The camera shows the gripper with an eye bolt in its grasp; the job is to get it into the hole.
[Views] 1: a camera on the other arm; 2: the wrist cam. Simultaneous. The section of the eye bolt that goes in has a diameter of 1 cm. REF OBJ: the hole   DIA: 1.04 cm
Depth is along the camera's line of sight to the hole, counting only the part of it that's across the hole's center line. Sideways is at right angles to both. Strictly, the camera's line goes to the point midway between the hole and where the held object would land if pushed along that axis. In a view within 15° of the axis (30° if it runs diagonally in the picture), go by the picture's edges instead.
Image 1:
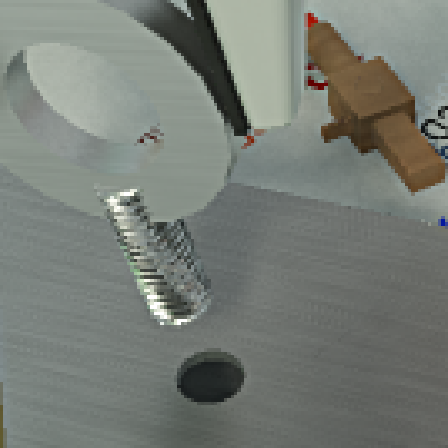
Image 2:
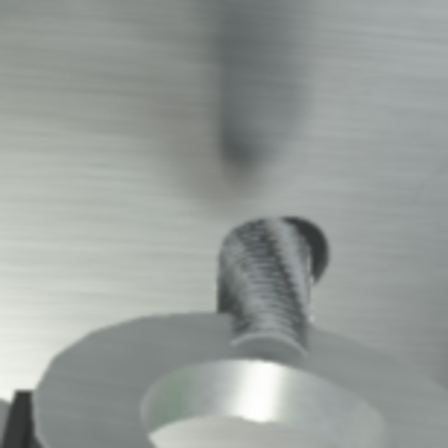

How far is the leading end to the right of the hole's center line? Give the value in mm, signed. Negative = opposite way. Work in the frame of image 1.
-2.5
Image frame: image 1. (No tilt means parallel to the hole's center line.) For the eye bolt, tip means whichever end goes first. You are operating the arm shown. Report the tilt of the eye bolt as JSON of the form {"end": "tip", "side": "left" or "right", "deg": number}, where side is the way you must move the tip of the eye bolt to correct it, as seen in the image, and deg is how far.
{"end": "tip", "side": "left", "deg": 10}
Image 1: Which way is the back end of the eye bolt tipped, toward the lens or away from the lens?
Away from the lens
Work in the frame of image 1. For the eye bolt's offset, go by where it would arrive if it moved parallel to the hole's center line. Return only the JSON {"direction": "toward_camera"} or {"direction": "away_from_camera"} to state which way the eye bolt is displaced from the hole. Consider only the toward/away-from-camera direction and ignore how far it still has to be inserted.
{"direction": "away_from_camera"}
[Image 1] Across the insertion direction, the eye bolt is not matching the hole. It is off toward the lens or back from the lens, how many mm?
Back from the lens, 6.8 mm.
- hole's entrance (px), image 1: [210, 376]
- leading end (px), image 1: [181, 302]
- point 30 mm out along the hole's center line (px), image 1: [189, 239]
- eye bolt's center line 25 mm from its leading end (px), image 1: [128, 178]
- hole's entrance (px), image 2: [285, 257]
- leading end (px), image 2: [263, 256]
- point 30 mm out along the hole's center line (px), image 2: [348, 394]
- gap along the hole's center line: 9.9 mm
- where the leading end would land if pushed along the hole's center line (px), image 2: [246, 216]
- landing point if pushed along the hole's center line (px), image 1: [188, 345]
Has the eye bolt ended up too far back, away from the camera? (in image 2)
No
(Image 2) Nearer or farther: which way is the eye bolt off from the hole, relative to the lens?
Nearer
